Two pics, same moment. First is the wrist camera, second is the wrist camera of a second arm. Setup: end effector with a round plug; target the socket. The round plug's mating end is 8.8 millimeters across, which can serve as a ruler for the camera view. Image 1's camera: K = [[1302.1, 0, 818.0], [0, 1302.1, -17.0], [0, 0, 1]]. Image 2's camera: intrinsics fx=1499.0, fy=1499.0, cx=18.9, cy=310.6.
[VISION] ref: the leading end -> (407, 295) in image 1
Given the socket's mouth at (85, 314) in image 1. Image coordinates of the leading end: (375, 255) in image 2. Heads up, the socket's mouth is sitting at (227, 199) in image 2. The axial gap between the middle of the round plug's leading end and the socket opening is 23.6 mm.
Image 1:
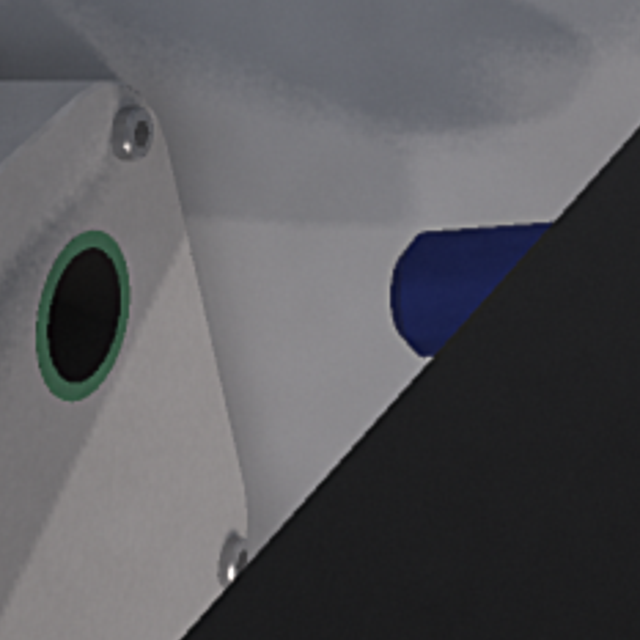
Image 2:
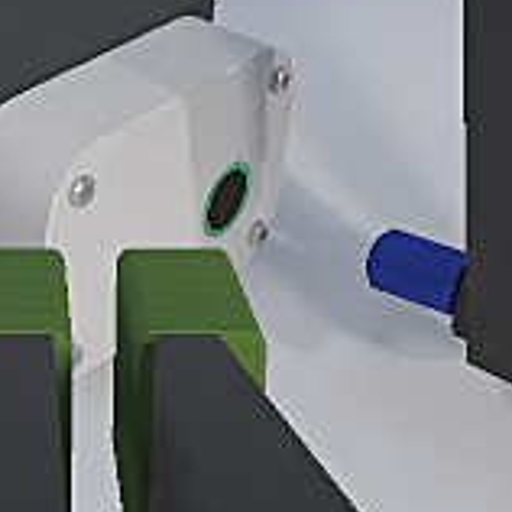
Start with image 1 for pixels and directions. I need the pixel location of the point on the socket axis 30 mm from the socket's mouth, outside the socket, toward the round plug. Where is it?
(501, 314)
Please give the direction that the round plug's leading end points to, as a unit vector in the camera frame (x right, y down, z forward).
[-0.99, 0.09, 0.07]
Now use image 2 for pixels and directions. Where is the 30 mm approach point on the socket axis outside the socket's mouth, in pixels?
(409, 281)
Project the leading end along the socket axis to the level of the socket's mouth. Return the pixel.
(235, 193)
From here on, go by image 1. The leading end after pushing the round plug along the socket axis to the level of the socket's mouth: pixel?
(77, 295)
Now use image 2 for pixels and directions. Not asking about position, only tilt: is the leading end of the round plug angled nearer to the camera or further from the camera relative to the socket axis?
nearer
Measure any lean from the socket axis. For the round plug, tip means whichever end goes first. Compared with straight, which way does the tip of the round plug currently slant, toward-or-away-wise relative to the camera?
Toward the camera
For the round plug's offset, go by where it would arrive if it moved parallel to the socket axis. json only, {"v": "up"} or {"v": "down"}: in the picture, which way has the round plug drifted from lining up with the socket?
{"v": "up"}
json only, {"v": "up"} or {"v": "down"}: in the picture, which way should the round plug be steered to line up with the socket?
{"v": "down"}
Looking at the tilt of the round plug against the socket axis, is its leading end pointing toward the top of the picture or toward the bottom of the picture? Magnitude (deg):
5° down
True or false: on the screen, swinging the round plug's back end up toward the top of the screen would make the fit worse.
True
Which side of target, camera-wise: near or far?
Far.
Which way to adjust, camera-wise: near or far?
Near.
